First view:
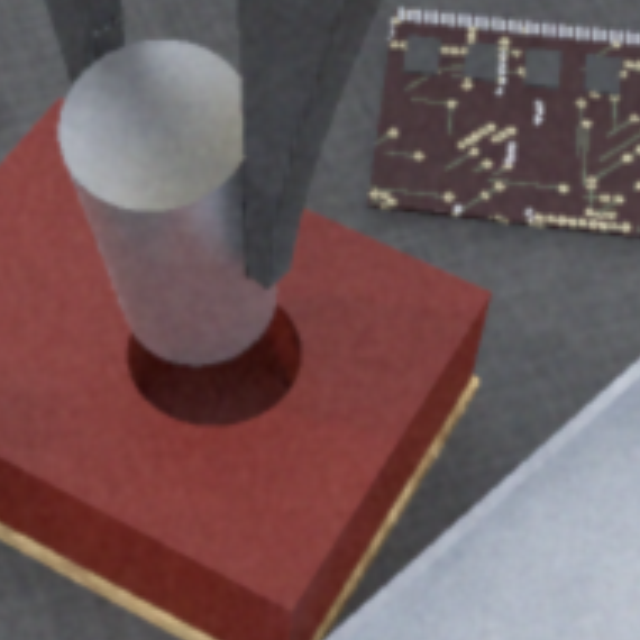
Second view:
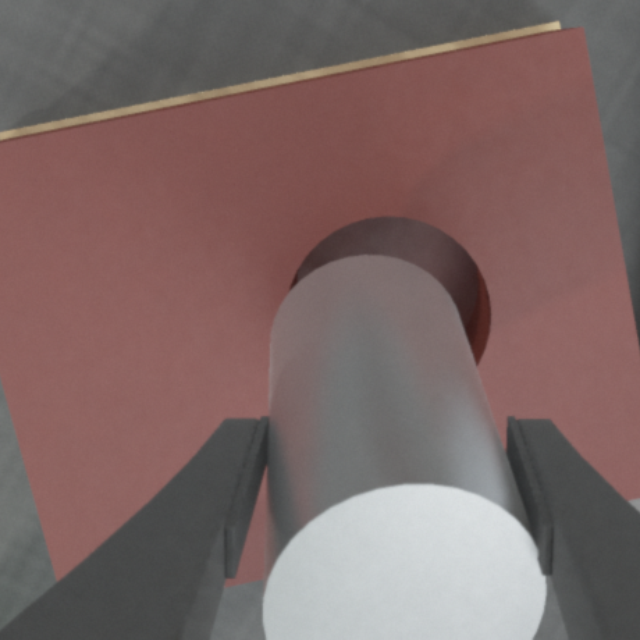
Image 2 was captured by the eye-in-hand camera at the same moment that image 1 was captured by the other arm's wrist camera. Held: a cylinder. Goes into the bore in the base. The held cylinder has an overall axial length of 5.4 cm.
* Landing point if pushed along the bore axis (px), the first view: (202, 342)
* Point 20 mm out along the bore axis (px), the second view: (389, 354)
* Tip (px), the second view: (367, 343)
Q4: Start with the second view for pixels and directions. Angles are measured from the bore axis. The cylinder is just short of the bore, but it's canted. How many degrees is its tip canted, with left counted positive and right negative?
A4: +5°
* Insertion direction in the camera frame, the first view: [-0.01, 0.50, 0.86]
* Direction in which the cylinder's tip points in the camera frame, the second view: [-0.15, -0.36, 0.92]
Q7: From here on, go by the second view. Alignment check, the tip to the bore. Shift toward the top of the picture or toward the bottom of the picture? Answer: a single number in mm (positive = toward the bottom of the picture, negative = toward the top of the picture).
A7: 0
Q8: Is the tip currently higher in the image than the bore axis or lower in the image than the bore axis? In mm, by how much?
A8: 0 mm
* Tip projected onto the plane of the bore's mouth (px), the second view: (368, 317)
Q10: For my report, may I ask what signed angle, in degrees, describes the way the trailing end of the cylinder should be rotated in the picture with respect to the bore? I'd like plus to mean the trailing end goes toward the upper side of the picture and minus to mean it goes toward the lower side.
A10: +12°
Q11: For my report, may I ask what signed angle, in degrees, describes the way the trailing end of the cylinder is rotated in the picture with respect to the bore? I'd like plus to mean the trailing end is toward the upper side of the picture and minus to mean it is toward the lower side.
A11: -12°
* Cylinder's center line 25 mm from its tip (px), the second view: (381, 440)
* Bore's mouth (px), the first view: (214, 352)
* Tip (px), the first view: (199, 292)
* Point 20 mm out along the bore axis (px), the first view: (211, 283)
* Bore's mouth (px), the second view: (388, 317)
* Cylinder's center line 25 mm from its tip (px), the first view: (181, 223)
